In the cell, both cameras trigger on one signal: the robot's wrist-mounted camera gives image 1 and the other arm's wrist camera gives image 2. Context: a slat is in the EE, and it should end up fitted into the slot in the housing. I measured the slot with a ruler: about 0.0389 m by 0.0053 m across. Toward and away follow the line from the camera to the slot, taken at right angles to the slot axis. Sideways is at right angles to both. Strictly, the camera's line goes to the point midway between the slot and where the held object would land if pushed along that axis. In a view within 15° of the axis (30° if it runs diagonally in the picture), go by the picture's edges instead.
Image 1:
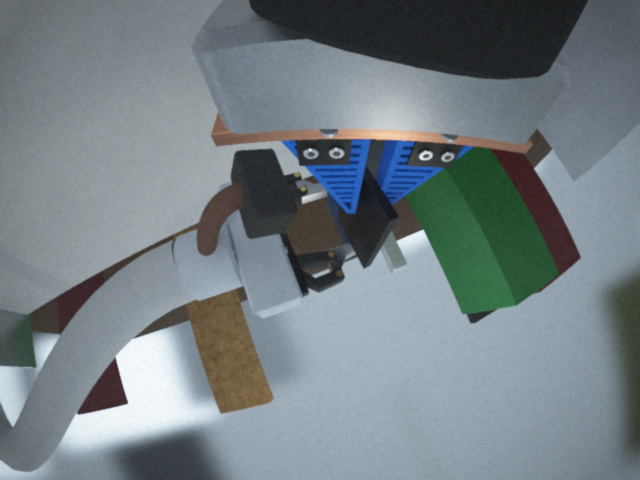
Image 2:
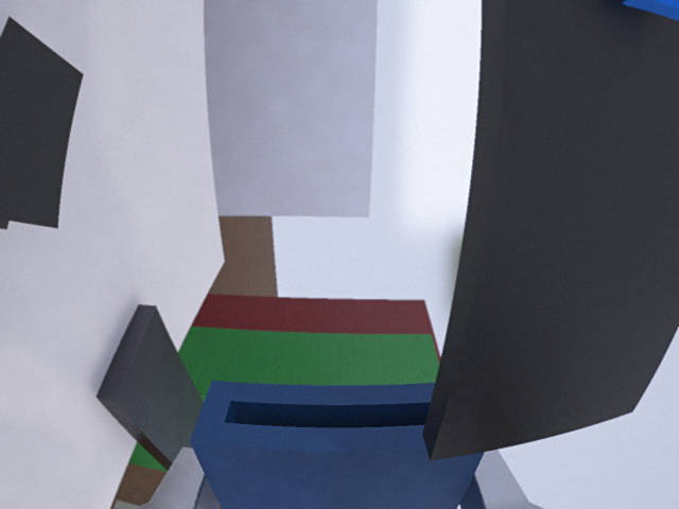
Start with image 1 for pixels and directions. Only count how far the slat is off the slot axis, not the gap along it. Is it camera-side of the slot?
Yes.

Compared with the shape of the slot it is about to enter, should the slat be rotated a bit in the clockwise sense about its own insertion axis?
Yes

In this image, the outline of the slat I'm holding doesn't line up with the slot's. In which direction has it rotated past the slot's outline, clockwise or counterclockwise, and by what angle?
Counterclockwise, 3.8°.

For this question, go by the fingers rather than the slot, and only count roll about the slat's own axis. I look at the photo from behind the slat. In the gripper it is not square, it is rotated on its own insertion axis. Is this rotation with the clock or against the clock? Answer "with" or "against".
against

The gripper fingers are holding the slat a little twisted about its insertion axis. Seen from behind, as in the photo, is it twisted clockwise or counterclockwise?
Counterclockwise

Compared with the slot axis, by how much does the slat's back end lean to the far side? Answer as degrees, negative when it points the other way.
-0.6

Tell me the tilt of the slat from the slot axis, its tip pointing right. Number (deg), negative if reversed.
-0.6
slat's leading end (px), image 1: [353, 243]
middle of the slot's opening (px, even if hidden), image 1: [348, 204]
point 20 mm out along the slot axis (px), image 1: [350, 191]
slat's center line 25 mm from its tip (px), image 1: [357, 229]
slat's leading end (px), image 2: [542, 427]
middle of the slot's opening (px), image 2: [339, 416]
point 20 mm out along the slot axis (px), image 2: [339, 321]
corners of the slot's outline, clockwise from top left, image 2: [230, 400], [448, 400], [454, 422], [224, 422]
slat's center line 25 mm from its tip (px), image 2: [602, 287]
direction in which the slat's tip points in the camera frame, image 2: [-0.01, 0.91, 0.42]
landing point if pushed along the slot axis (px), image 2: [530, 448]
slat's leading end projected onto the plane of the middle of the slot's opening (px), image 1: [353, 245]

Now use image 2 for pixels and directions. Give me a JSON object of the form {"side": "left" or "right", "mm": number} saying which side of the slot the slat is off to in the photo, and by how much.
{"side": "right", "mm": 32.8}

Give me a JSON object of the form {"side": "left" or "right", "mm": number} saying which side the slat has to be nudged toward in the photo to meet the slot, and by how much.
{"side": "left", "mm": 32.8}
